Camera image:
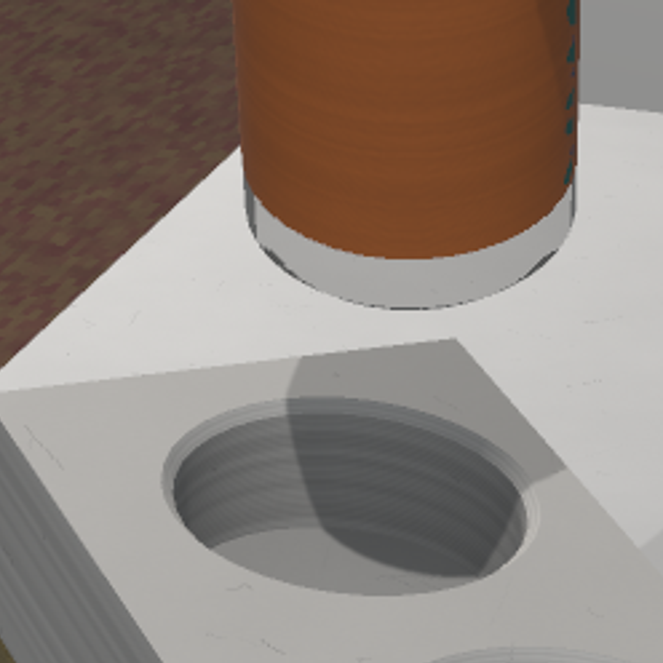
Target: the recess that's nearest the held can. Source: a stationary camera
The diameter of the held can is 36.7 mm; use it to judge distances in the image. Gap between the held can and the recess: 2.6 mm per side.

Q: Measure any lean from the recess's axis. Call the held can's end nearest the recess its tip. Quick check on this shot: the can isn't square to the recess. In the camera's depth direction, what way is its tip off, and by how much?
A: Away from the camera, 13°
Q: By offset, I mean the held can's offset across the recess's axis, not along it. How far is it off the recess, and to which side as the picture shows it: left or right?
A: 3.2 mm to the right
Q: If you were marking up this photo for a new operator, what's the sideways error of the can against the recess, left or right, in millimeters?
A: Right, 3.2 mm
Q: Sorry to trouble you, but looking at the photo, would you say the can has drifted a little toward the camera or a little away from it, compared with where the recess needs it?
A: toward
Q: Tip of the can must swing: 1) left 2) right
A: 1
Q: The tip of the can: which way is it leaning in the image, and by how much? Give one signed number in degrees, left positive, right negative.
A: -6°
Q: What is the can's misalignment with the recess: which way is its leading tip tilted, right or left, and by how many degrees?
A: Right, 6 degrees
